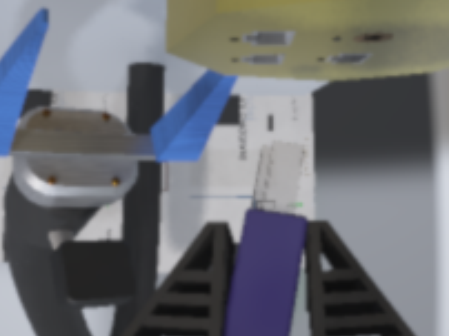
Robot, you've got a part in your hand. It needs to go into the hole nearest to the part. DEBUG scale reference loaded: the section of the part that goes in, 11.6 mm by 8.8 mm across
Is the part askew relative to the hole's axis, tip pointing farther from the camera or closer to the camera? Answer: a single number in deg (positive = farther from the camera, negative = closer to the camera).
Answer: +19

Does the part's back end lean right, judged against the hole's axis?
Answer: No

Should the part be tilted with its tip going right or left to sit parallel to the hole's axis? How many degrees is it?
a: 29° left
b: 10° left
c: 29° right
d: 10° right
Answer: b

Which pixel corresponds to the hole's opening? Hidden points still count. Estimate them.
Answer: (272, 38)

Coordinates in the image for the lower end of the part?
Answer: (288, 152)

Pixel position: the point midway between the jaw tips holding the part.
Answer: (268, 233)

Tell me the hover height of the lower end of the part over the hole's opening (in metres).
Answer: 0.025 m

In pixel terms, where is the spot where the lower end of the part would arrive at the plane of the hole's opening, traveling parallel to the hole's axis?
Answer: (285, 38)

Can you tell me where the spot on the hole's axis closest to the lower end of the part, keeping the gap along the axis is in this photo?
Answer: (274, 152)

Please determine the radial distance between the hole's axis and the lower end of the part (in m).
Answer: 0.003 m
